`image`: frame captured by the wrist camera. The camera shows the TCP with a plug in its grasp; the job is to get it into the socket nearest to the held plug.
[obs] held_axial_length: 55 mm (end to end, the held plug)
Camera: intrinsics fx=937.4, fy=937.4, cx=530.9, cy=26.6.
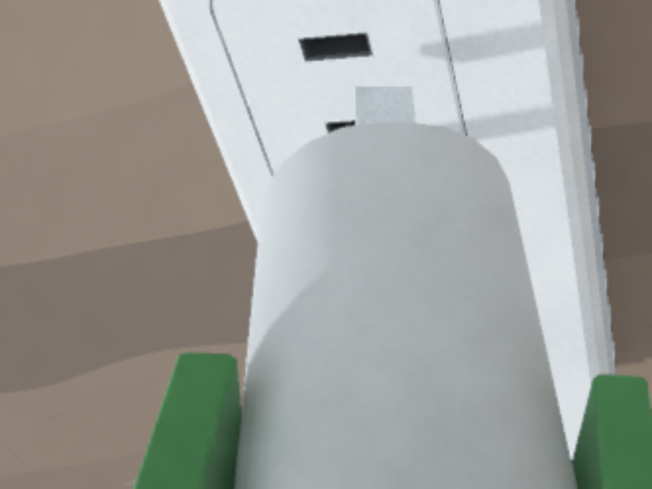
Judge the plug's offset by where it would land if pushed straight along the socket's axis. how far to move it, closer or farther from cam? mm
closer, 1.1 mm

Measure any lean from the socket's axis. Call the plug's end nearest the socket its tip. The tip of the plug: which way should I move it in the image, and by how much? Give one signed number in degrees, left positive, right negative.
-9.7°

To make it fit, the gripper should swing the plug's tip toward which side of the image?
Right

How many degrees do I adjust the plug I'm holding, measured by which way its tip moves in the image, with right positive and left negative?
9.7°

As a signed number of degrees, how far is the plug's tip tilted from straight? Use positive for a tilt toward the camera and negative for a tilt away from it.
-4.3°

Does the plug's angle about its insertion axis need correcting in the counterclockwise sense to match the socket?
Yes.

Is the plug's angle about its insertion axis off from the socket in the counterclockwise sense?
No.

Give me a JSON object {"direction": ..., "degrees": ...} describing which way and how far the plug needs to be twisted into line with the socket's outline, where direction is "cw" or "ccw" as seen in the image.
{"direction": "ccw", "degrees": 13.7}

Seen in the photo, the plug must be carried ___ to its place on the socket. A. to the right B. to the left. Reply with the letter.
B
